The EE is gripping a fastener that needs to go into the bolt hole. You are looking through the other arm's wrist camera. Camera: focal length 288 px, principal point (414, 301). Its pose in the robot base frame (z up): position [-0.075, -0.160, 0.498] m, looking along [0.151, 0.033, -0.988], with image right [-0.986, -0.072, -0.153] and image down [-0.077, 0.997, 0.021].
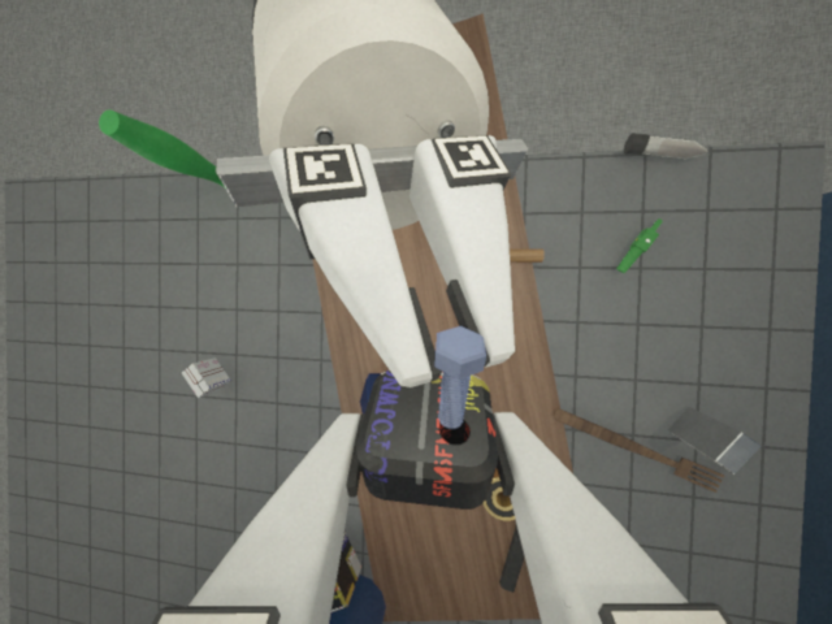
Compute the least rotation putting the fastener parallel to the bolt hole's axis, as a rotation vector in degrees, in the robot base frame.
[-1, 1, 1]
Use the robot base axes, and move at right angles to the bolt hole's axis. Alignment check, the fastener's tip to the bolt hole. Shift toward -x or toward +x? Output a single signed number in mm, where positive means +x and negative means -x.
-1.1
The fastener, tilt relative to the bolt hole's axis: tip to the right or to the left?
Left
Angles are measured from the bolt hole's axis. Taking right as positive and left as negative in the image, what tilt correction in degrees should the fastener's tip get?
2°
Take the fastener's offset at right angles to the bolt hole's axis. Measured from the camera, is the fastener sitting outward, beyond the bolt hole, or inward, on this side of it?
Outward
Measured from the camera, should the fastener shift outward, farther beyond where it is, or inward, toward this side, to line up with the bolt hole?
Inward
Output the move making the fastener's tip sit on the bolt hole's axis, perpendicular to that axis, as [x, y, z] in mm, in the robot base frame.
[-1.1, 1.2, 1.8]
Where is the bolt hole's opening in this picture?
(454, 430)
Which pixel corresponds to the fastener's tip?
(450, 417)
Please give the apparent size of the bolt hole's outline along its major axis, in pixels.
32
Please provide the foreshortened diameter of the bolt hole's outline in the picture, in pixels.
29
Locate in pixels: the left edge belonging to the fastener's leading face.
(438, 415)
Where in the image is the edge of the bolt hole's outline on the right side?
(470, 432)
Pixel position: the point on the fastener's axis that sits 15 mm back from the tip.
(456, 375)
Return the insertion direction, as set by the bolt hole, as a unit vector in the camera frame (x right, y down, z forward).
[0.02, 0.82, 0.57]
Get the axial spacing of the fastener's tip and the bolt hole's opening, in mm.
1.4
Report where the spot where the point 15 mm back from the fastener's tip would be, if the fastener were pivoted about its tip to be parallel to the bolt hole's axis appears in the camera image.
(454, 375)
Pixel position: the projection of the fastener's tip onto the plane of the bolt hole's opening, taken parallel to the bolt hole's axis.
(450, 421)
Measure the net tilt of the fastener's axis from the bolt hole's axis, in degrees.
2
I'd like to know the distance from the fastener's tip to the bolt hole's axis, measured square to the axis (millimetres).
2.5
